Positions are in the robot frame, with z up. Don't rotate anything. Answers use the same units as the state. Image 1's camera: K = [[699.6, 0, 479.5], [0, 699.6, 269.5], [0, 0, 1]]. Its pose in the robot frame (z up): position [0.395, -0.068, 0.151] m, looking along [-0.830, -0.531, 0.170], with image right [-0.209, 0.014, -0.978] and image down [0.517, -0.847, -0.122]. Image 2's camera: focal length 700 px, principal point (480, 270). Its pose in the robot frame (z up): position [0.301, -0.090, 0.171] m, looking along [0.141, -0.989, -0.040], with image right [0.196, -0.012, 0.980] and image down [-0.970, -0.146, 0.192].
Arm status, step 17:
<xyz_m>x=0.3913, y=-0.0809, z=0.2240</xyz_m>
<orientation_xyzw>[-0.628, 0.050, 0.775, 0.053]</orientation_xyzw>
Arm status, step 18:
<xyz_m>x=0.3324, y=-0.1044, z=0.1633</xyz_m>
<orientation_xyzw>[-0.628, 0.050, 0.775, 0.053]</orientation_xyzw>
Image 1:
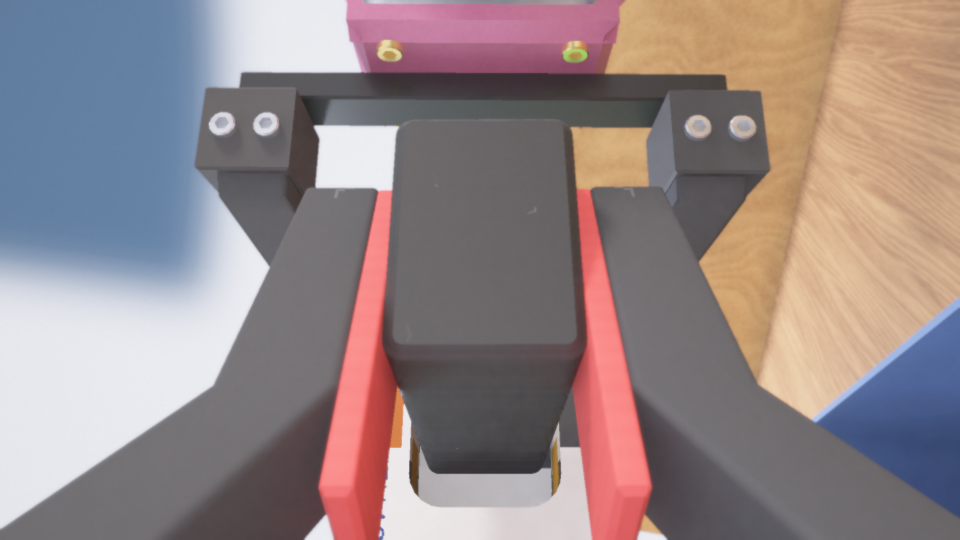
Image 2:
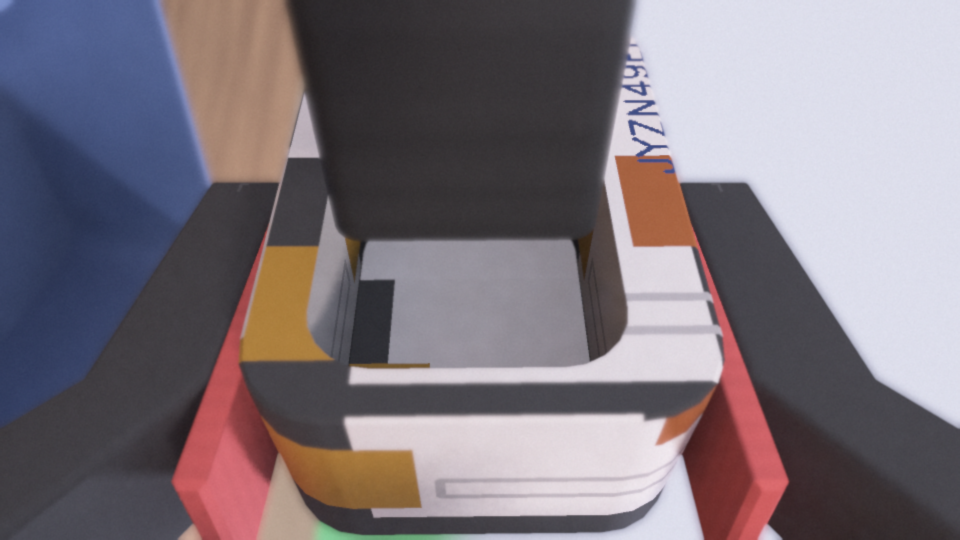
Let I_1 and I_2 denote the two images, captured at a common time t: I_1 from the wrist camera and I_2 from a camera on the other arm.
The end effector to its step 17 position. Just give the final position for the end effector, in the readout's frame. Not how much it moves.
x=0.3913, y=-0.0809, z=0.2240

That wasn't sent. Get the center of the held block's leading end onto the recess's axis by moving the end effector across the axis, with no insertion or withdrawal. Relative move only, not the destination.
x=-0.0001, y=0.0001, z=0.0001
